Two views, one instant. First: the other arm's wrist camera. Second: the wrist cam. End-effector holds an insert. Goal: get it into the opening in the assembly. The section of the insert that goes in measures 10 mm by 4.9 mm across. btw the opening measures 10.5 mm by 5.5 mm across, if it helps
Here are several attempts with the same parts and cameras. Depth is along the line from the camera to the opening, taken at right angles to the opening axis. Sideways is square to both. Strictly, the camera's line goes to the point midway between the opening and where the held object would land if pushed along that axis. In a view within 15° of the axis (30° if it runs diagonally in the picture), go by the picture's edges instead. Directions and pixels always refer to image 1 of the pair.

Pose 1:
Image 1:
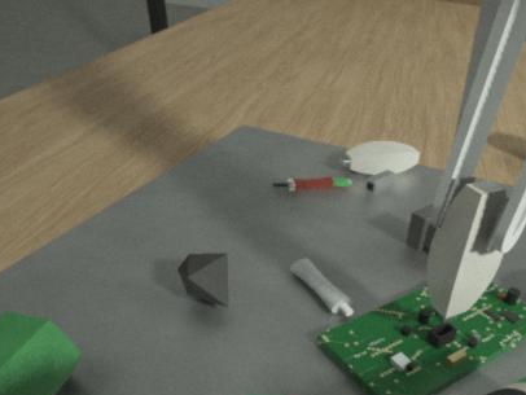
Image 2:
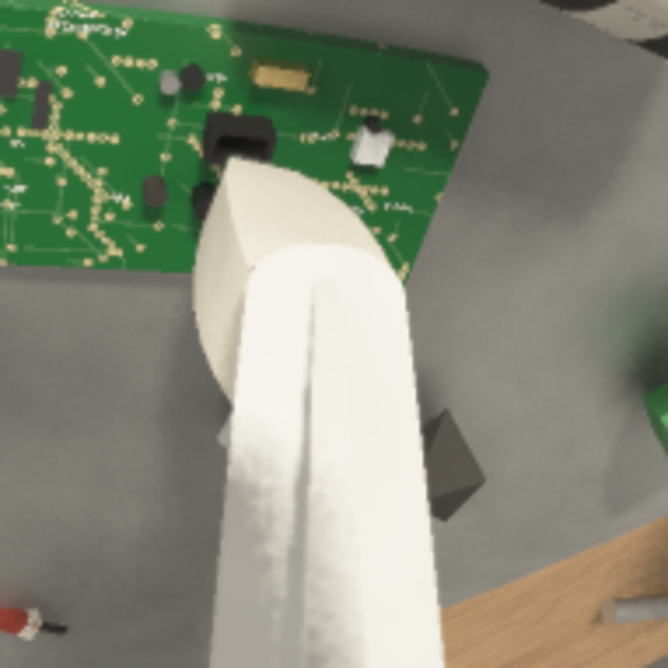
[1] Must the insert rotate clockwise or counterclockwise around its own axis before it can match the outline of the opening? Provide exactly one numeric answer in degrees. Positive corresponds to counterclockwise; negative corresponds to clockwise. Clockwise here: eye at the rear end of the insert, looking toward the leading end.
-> 7
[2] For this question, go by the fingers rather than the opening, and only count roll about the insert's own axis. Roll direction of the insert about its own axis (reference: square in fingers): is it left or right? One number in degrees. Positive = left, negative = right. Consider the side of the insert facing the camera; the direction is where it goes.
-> 19
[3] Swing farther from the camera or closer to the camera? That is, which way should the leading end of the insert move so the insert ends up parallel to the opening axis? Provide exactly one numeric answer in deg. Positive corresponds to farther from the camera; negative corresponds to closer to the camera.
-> 0
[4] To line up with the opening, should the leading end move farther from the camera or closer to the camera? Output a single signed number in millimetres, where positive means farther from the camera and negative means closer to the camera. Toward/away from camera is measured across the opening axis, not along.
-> 0.0
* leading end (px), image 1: [446, 318]
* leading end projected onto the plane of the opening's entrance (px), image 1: [443, 329]

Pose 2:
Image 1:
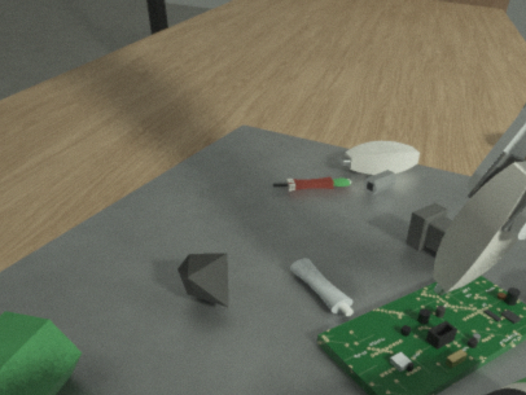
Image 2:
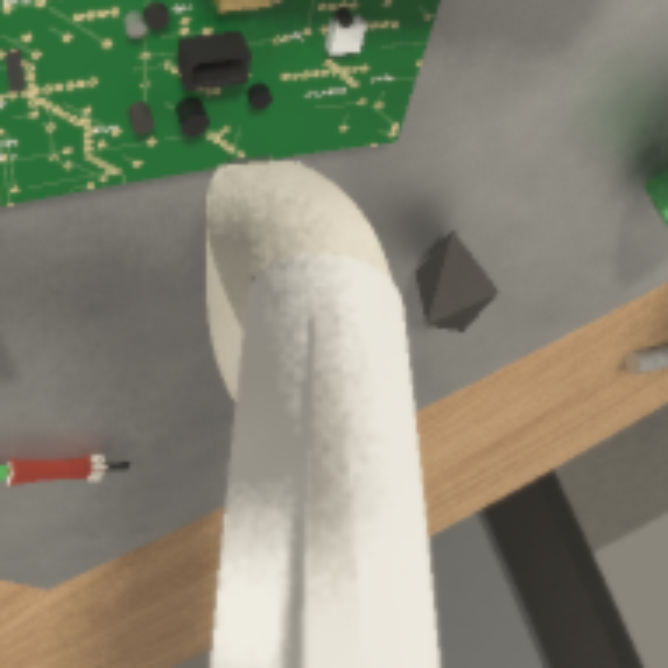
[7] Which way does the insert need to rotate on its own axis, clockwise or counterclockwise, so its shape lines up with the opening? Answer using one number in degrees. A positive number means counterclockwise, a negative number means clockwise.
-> 0
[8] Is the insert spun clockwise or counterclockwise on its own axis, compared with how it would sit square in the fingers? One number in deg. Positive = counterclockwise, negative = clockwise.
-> 0
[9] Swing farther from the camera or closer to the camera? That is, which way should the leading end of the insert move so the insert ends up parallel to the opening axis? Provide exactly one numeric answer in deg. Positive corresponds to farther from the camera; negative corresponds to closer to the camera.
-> -3
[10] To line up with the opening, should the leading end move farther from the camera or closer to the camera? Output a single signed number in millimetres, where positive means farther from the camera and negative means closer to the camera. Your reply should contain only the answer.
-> -2.9
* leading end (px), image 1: [442, 290]
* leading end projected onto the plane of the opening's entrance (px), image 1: [433, 323]

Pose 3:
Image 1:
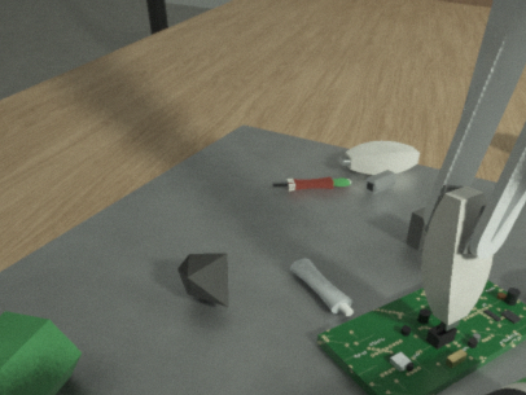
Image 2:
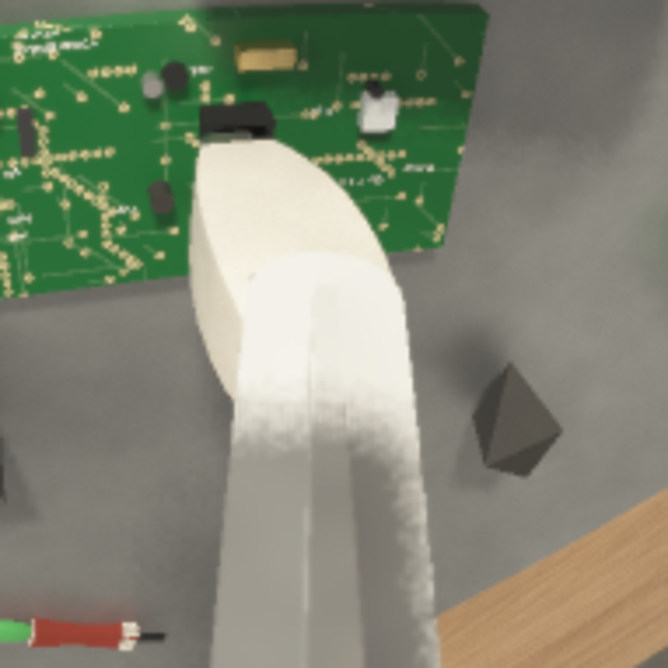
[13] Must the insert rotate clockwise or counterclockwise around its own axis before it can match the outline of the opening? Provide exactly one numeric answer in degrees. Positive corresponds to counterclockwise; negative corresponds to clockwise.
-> 3
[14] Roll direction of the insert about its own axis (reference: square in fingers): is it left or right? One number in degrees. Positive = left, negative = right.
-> 4
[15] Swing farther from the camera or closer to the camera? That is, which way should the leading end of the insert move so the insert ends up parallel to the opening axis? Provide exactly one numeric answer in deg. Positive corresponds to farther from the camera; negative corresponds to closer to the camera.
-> 1
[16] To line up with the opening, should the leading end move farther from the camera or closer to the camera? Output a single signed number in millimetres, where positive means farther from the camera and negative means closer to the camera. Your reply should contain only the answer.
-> -2.4
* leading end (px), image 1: [449, 325]
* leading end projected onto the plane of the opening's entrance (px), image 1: [448, 328]

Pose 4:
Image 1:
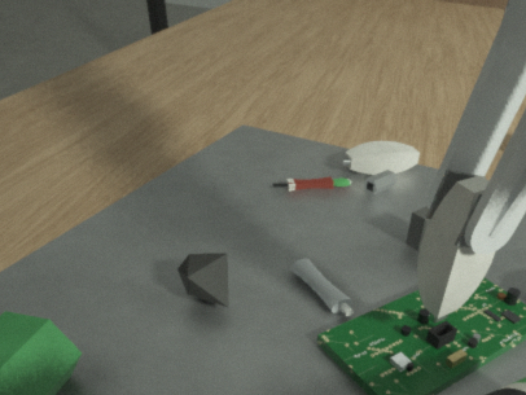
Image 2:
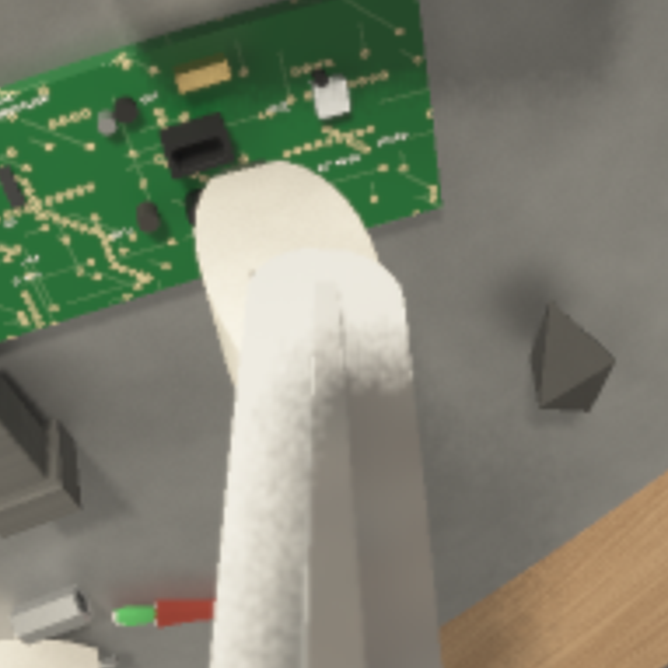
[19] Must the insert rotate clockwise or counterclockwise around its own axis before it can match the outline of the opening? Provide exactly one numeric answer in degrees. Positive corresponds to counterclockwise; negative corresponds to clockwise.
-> 3
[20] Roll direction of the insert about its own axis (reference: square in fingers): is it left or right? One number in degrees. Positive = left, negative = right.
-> -11
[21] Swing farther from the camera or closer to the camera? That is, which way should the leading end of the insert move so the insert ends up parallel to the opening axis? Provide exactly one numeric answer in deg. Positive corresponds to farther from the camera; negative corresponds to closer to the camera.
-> -2
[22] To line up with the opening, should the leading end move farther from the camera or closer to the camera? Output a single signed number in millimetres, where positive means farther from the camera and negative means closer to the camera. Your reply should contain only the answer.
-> 6.2
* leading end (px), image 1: [437, 317]
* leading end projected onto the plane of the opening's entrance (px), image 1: [433, 334]

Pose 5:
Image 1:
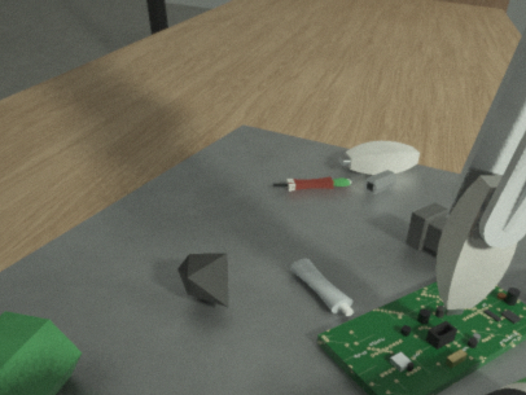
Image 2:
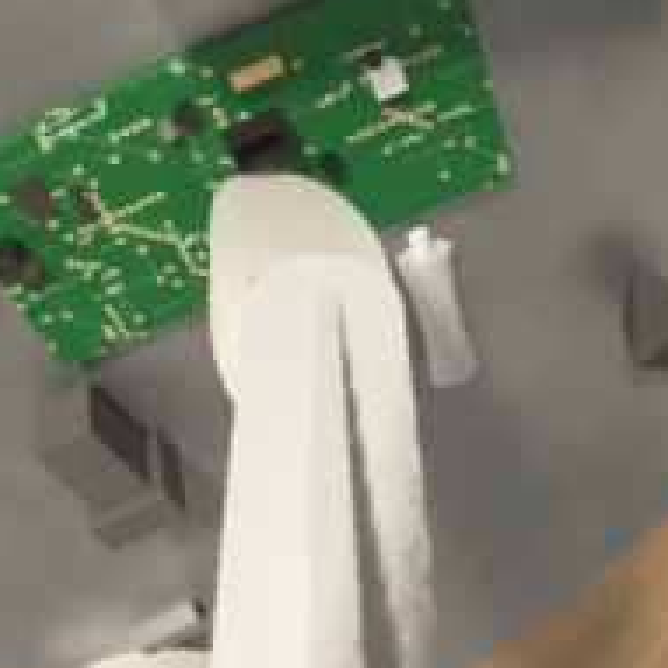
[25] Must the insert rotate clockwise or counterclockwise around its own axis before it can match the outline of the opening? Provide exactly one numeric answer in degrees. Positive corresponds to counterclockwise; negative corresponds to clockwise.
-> 24
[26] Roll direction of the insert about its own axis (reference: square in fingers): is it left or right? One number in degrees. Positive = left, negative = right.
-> 2
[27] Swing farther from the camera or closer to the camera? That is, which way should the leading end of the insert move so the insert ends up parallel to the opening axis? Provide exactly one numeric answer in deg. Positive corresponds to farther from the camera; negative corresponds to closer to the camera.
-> -1
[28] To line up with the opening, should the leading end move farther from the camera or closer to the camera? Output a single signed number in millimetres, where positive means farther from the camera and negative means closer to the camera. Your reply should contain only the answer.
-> -2.9
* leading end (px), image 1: [452, 311]
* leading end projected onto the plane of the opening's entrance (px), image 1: [447, 327]

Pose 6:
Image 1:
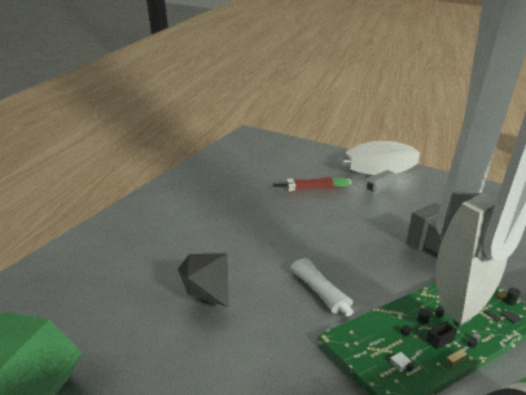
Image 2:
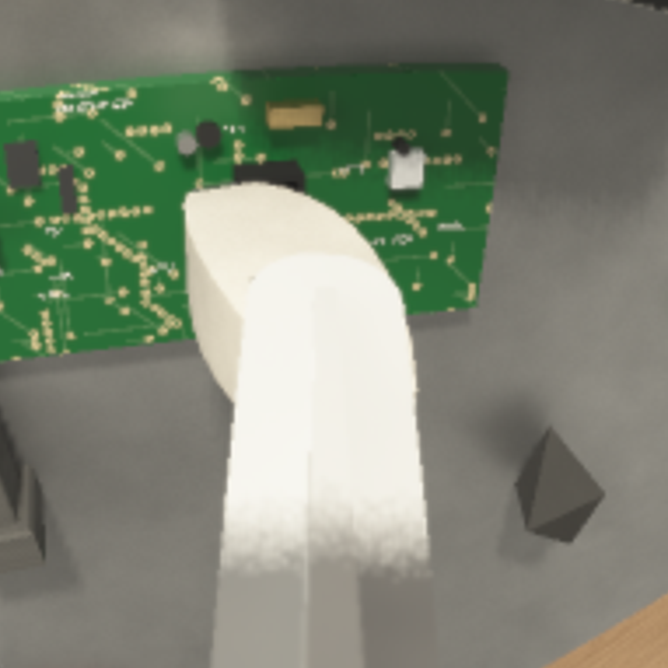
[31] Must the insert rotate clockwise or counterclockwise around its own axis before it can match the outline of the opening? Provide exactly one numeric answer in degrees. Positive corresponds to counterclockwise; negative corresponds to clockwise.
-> 0
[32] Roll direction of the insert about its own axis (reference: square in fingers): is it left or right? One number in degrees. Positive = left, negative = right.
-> 1
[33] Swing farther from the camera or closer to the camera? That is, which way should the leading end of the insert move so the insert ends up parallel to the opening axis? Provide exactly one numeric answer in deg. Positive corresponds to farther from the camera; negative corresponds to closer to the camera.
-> -7
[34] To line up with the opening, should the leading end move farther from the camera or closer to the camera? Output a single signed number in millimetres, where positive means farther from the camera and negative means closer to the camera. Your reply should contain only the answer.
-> -9.5
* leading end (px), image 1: [461, 321]
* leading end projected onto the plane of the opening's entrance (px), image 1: [461, 323]
